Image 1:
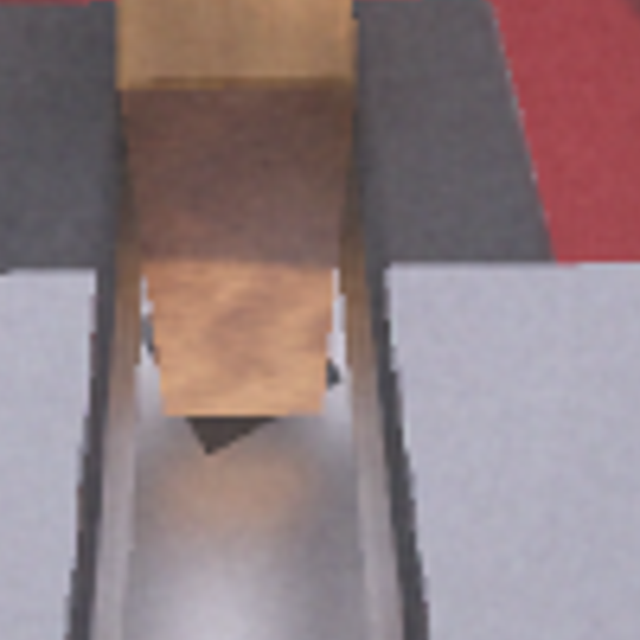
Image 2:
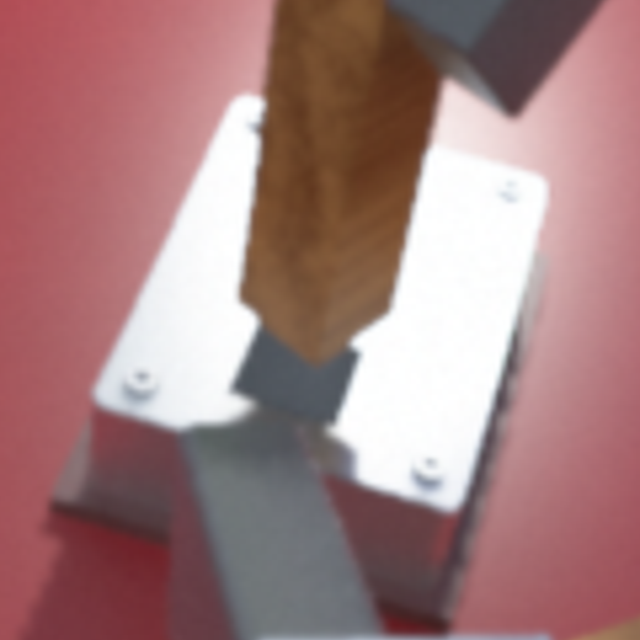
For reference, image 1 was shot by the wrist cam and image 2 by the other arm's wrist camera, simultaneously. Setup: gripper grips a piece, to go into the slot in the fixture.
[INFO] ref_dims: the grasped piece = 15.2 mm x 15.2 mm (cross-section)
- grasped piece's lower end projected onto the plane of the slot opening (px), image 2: (303, 364)
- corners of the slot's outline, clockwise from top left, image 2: (256, 317), (367, 349), (339, 428), (224, 394)
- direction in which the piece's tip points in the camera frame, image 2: [0.03, 0.61, 0.79]
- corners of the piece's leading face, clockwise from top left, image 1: (169, 273), (312, 270), (316, 409), (170, 412)
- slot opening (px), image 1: (237, 351)
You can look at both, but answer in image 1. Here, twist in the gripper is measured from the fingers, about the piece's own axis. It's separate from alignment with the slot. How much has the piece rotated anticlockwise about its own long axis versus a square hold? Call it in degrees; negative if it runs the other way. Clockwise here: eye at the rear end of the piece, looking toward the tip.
0.0
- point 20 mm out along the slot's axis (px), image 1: (240, 297)
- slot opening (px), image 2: (297, 371)
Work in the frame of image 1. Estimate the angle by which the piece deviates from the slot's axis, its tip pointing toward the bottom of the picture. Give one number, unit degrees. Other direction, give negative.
+1.8
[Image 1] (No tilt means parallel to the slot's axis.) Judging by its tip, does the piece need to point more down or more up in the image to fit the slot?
up
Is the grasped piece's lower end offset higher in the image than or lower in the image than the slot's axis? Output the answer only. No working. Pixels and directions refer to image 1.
lower
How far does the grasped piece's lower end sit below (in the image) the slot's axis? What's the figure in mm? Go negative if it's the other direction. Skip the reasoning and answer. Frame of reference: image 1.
+1.6
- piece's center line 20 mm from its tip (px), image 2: (334, 199)
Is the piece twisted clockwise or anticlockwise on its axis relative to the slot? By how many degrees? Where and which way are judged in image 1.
clockwise, 28.6 deg
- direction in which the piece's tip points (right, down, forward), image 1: [0.03, 0.37, 0.93]
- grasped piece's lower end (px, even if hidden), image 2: (313, 311)
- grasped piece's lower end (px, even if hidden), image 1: (242, 340)
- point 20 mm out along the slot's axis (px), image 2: (317, 261)
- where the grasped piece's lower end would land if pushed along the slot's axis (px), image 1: (240, 366)
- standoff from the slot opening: 10.0 mm
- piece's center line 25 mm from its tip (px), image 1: (240, 258)
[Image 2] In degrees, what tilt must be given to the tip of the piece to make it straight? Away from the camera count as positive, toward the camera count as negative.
-2.2°
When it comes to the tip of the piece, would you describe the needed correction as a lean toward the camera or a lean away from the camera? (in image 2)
Toward
